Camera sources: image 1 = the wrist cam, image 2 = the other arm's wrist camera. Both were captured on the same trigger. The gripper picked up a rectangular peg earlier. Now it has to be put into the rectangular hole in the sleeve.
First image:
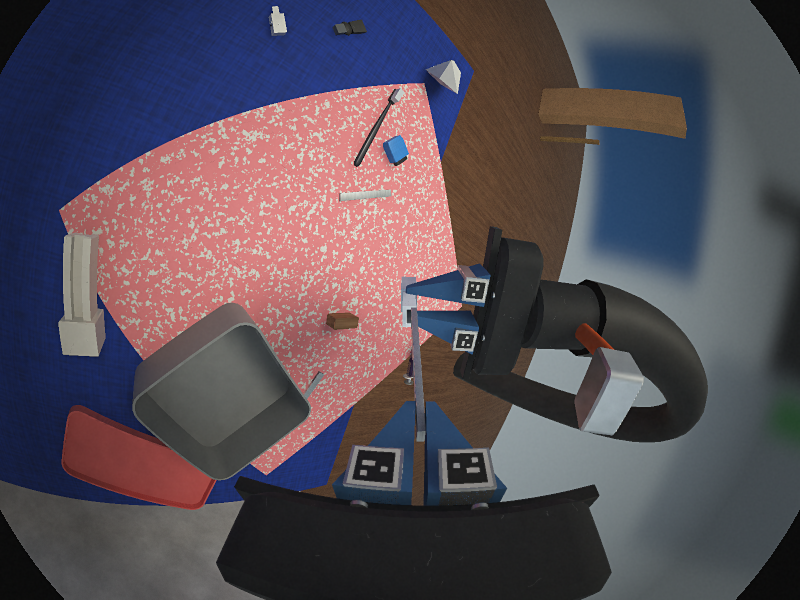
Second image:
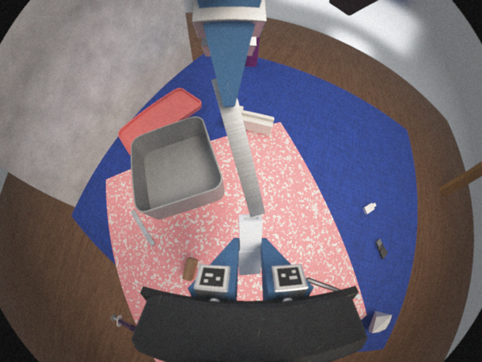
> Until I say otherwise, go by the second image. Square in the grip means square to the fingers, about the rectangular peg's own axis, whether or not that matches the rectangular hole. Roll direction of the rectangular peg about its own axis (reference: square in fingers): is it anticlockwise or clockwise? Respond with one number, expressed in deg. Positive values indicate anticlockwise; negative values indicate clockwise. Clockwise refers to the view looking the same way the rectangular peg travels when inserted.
-1

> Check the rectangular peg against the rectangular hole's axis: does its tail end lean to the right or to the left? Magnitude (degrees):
13 degrees left

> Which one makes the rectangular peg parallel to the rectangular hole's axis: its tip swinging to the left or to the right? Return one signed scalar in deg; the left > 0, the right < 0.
13

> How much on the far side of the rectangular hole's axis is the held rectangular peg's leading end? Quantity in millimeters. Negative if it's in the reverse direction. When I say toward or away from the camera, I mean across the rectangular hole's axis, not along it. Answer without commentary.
-2.0

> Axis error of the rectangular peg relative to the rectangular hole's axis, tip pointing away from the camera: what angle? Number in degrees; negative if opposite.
3

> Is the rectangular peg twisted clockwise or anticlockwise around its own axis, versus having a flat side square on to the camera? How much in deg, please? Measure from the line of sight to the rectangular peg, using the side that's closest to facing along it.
Hard to tell from this view: somewhere between 5 degrees clockwise and 23 degrees anticlockwise. A closer look or another angle would help.

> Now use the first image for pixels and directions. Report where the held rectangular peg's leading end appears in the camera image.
(413, 313)

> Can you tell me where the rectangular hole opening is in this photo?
(409, 316)

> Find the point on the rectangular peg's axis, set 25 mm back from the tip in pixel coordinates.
(415, 341)

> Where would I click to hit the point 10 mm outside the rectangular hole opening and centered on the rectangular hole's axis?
(409, 323)

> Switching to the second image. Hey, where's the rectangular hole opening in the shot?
(250, 217)

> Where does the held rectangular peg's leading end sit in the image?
(257, 213)

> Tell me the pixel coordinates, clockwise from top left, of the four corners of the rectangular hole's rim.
(242, 216), (257, 215), (258, 218), (243, 219)

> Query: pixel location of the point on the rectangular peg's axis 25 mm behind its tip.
(248, 180)

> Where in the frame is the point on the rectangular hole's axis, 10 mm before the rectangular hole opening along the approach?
(250, 205)

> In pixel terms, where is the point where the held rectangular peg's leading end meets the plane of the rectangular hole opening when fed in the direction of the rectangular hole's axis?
(257, 219)

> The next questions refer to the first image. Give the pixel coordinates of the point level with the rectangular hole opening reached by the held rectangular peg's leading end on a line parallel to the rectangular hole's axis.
(413, 310)

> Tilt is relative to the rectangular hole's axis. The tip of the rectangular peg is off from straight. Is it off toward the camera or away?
toward

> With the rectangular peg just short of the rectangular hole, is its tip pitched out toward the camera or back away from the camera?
Out toward the camera
